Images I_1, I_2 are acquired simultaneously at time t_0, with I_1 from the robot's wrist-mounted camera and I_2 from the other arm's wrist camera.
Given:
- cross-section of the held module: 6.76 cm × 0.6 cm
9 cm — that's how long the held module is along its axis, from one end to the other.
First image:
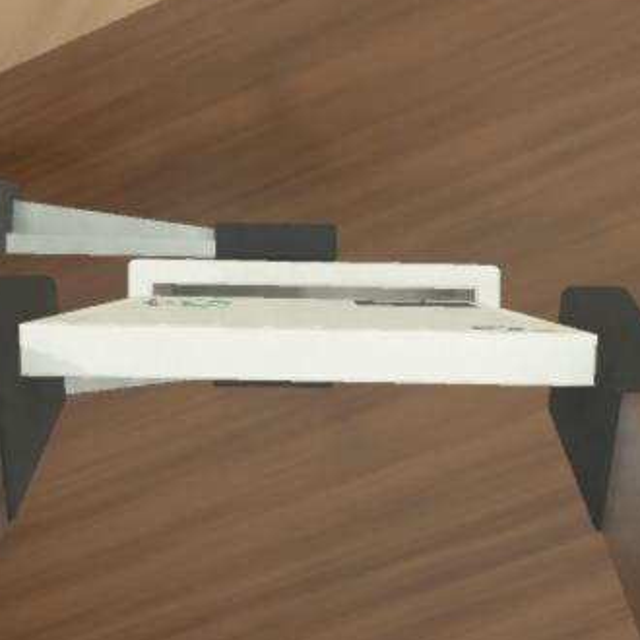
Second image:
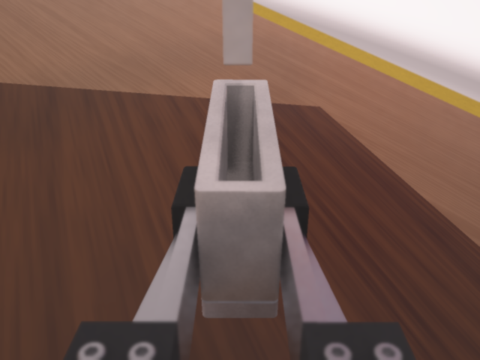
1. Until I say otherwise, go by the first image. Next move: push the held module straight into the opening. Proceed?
Yes. It's lined up and straight, so push it straight in.
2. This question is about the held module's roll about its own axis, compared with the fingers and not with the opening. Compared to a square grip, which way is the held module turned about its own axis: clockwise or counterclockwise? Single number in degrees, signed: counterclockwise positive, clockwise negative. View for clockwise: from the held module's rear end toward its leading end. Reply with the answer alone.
0
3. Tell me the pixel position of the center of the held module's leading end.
[308, 314]
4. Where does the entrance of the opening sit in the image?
[313, 310]
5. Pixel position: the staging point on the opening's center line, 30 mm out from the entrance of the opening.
[314, 317]
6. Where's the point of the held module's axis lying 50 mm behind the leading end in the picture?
[308, 331]
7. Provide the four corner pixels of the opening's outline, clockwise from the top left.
[152, 283], [475, 289], [474, 337], [151, 330]
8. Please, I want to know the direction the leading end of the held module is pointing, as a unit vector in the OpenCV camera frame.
[0.00, -0.05, 1.00]
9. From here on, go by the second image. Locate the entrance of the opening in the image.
[240, 120]
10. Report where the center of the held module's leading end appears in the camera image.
[238, 31]
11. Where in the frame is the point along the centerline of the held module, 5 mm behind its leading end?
[238, 12]
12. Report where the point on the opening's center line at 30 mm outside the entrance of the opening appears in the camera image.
[240, 19]
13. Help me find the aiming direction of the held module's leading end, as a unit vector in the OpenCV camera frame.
[0.00, 0.86, 0.51]
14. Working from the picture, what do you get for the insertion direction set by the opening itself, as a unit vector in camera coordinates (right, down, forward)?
[0.00, 0.86, 0.51]
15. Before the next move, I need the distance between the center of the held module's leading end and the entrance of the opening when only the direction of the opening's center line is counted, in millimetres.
27.0 mm
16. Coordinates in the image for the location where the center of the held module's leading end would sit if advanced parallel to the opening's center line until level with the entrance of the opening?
[238, 121]
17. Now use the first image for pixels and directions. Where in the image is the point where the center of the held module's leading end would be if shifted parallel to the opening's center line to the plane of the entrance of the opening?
[308, 307]
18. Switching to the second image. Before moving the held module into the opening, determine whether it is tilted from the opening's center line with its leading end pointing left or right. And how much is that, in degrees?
0°
